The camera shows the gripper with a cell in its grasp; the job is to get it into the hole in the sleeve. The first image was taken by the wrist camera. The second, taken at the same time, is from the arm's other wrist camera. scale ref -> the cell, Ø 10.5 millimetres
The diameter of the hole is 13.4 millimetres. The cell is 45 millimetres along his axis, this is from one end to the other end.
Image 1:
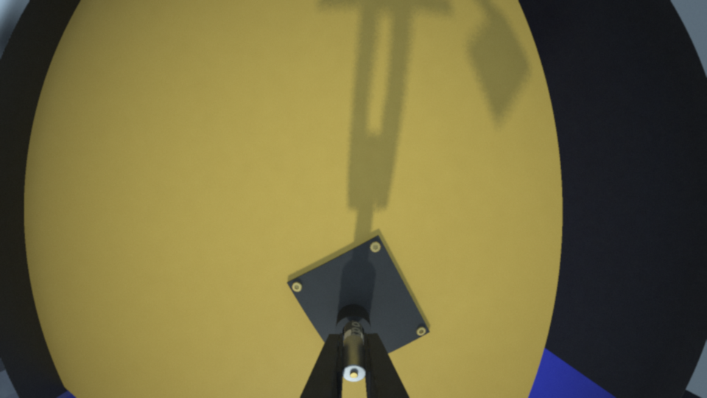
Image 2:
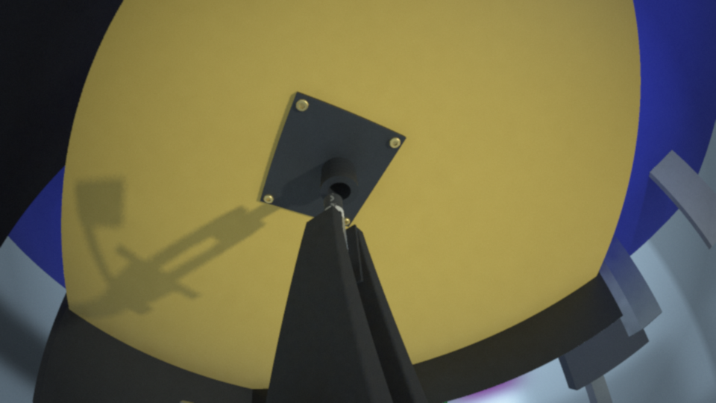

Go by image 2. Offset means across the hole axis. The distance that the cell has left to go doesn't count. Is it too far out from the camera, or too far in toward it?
Too far out from the camera, 2.9 mm.
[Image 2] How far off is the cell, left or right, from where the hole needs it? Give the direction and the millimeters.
3.9 mm left
